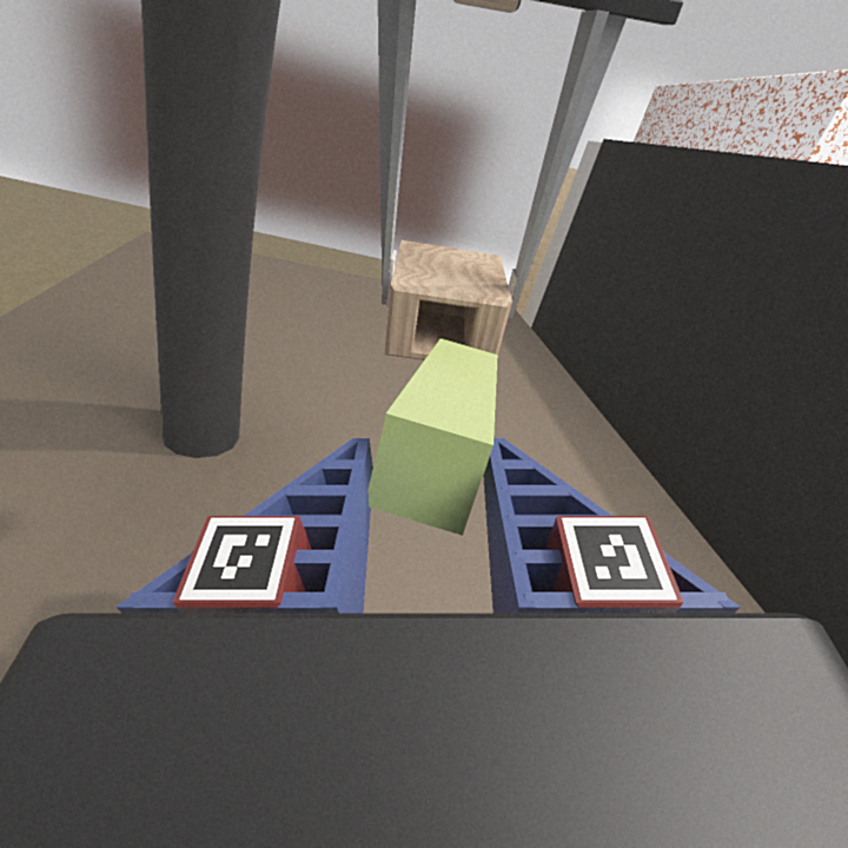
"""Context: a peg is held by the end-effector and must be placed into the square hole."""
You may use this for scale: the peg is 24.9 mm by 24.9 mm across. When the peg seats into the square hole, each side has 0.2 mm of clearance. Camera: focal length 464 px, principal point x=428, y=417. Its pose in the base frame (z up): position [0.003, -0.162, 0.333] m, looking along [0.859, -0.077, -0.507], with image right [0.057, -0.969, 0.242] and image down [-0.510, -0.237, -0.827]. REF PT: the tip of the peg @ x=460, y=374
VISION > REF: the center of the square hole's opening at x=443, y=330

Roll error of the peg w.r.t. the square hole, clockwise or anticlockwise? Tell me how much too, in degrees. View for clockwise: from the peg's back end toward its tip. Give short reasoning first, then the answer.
Across its tip, its midline runs from x=433, y=366 to x=488, y=382
Matched to the square hole, that would run from x=432, y=368 to x=489, y=380
So it's rolled about 5° clockwise
So: 5° clockwise
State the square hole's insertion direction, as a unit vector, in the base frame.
[0.99, 0.05, 0.13]
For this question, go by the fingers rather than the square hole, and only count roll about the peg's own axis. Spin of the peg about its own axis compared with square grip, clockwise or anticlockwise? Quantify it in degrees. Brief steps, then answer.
Across its tip, its midline runs from x=433, y=366 to x=488, y=382
Square in the fingers, that would run from x=432, y=373 to x=489, y=375
So it's rolled about 14° clockwise
So: 14° clockwise
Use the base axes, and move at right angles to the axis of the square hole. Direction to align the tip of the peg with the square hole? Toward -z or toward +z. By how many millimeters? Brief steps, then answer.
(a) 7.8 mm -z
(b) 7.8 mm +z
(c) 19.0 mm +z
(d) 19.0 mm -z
Move to the right ≈ -7.4 mm, along [0.02, -0.96, 0.28]
Move further from the camera ≈ -10.4 mm, along [0.14, -0.27, -0.95]
z: -7.4 × 0.28 + -10.4 × -0.95 = 7.8 mm
So: b
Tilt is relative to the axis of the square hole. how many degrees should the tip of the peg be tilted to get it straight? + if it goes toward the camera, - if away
+19°
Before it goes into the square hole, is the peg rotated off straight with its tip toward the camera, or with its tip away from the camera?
It's rotated with its tip away from the camera.
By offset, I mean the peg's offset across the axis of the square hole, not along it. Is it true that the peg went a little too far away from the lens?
Yes
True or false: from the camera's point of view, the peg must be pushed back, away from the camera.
False
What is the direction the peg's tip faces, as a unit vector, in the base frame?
[0.98, -0.14, -0.17]
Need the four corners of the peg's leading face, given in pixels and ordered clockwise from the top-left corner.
x=440, y=338, x=497, y=355, x=480, y=409, x=426, y=393
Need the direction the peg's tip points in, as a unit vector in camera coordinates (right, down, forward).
[0.15, -0.33, 0.93]
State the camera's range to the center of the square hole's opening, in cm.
21.2 cm
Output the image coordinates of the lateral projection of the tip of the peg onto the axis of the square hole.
x=443, y=353
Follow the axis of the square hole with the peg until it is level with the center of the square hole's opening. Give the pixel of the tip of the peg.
x=459, y=350
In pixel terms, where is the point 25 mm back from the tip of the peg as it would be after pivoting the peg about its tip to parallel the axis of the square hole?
x=462, y=410
